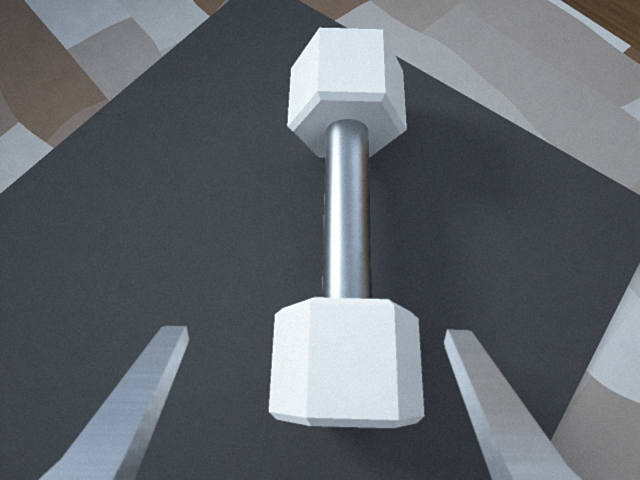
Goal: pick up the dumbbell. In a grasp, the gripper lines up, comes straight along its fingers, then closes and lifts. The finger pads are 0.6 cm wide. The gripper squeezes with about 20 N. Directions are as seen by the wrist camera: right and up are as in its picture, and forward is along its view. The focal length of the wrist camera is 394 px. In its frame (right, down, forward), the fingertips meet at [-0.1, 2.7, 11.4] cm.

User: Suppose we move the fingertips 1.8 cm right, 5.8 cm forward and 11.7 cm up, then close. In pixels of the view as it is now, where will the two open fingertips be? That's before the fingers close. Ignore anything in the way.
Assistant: [274, 33] and [445, 36]

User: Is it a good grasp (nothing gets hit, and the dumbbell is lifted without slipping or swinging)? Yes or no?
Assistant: No
